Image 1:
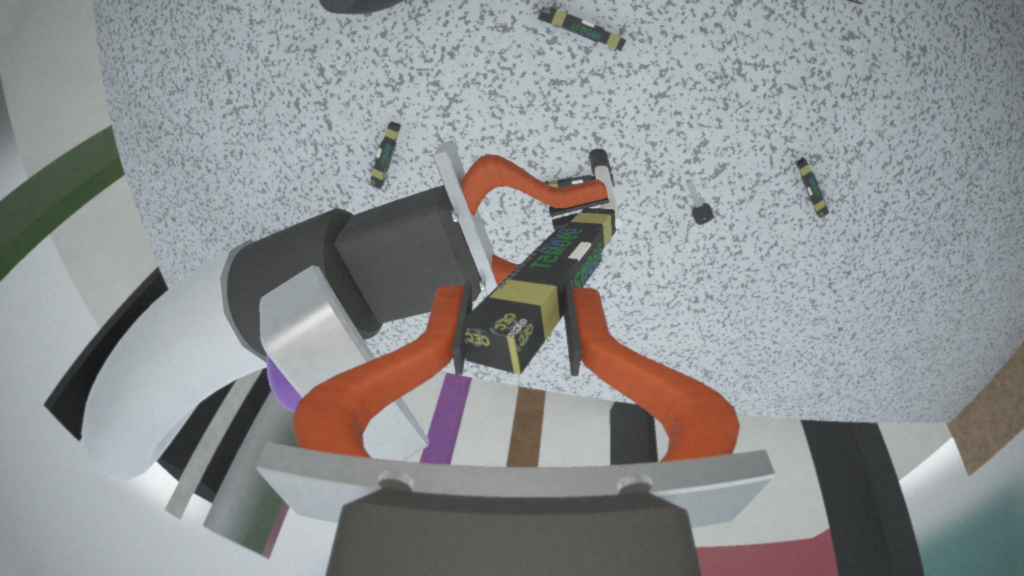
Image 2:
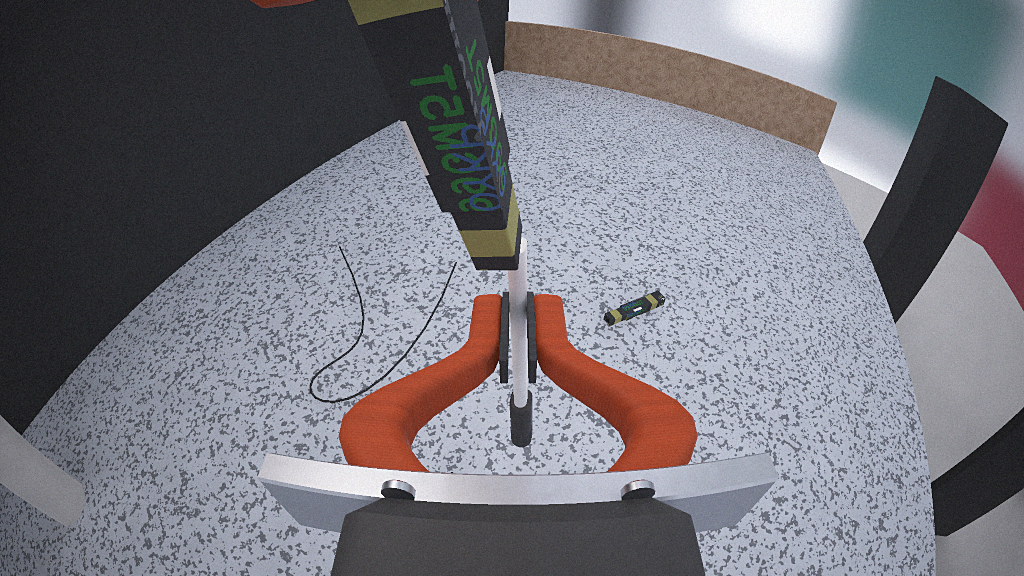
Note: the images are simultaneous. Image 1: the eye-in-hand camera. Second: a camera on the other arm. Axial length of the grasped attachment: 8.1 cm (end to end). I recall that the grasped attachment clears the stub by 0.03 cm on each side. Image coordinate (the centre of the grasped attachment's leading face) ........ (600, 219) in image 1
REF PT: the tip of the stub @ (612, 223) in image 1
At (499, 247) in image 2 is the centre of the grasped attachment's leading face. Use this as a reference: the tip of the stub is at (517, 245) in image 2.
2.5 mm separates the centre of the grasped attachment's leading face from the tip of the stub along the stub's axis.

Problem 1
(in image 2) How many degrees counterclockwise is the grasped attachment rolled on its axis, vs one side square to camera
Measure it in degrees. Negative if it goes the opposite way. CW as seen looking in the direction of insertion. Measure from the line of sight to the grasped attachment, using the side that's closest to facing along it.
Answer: -21.0
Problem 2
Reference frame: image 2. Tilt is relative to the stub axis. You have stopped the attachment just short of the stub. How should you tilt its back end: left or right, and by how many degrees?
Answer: Right, 7.9°
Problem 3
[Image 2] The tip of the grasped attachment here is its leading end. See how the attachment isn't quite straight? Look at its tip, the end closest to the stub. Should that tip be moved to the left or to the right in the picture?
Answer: Left
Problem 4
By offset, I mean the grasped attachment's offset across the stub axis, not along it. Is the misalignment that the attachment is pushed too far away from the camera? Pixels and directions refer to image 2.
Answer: No
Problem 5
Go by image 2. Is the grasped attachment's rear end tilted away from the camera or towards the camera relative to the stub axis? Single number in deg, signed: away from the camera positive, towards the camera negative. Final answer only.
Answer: -19.8
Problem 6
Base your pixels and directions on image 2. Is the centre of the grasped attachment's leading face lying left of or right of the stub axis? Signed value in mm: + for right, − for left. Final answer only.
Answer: -4.0
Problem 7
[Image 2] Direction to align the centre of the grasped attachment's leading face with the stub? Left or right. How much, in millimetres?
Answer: 4.0 mm right
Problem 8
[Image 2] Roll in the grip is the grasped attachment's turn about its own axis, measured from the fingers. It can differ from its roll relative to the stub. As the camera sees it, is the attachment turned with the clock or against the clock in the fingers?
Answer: against
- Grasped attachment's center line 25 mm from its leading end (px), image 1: (576, 247)
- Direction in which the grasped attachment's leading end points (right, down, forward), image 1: [0.46, -0.49, 0.74]
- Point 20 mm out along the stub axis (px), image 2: (514, 167)
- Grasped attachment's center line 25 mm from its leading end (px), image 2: (474, 168)
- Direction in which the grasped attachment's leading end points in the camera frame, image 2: [0.14, 0.47, 0.87]
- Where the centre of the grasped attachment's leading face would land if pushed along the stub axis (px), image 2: (500, 256)
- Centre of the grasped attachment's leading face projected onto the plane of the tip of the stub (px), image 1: (599, 217)
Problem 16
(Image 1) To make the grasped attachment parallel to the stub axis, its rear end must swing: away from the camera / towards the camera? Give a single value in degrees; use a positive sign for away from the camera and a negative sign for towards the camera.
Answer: +7.0
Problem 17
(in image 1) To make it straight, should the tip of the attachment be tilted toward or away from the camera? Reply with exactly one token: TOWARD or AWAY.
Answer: TOWARD
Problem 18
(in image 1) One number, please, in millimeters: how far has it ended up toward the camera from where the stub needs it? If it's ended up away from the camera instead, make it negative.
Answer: +3.7 mm
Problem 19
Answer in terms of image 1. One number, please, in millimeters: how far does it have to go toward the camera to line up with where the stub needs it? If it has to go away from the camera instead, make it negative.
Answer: -3.7 mm
